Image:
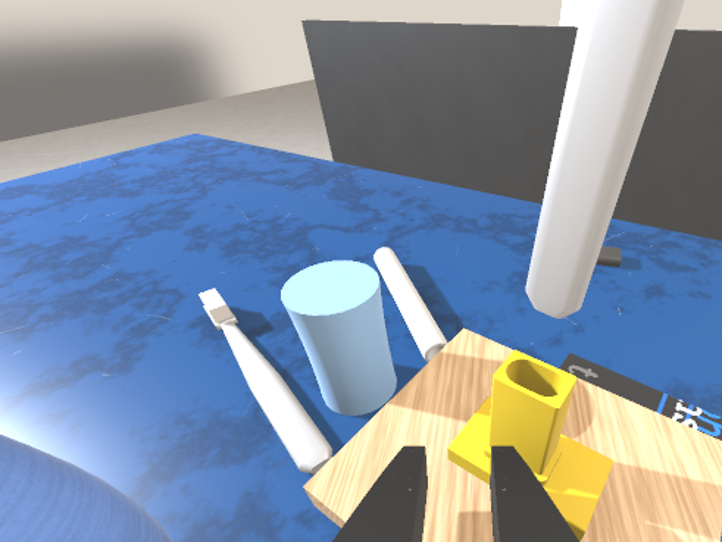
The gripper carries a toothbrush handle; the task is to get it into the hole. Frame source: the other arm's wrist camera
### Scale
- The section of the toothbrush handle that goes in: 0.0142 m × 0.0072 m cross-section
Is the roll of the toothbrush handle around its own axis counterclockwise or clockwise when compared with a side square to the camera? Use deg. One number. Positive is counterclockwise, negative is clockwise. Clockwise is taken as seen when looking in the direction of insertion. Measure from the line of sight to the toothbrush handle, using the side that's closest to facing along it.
-16
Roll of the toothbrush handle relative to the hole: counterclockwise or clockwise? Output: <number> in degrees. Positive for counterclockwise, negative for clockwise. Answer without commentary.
0
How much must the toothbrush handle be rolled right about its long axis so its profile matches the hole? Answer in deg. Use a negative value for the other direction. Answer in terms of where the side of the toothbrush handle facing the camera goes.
0
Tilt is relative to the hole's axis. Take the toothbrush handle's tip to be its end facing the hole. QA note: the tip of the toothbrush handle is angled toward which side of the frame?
Left
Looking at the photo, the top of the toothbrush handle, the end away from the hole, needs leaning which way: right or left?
left
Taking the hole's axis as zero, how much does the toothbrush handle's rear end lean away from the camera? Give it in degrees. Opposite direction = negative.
0
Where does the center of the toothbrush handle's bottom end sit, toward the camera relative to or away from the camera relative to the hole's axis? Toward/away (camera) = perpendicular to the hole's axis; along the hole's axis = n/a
Away
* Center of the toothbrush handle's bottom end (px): [549, 309]
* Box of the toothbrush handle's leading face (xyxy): [533, 301, 565, 318]
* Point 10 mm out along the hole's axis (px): [539, 352]
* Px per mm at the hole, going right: 3.6
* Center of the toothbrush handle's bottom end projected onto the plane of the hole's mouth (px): [538, 371]
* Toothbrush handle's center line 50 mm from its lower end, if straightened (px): [593, 69]
